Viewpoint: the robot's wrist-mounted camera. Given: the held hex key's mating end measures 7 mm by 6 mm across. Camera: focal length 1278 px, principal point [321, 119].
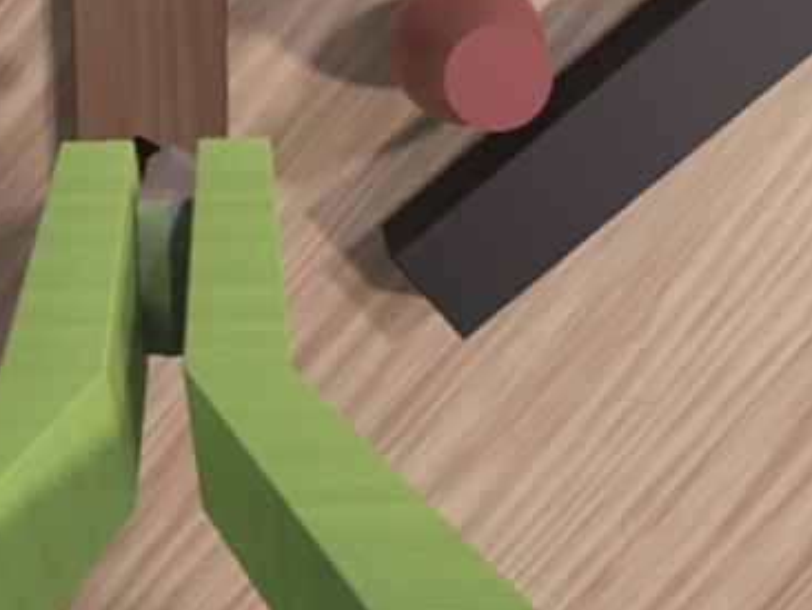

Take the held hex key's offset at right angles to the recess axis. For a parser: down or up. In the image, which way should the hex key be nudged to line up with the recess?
down
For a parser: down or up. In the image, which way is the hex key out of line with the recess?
up
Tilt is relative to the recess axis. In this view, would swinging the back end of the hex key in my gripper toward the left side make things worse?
No
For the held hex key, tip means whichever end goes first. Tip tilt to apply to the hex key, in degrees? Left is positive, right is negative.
-5°
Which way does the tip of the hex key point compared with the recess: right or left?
Left
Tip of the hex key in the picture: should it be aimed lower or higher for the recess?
higher
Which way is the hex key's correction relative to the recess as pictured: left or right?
Left
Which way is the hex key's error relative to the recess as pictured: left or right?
Right
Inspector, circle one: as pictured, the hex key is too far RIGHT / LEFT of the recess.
Right
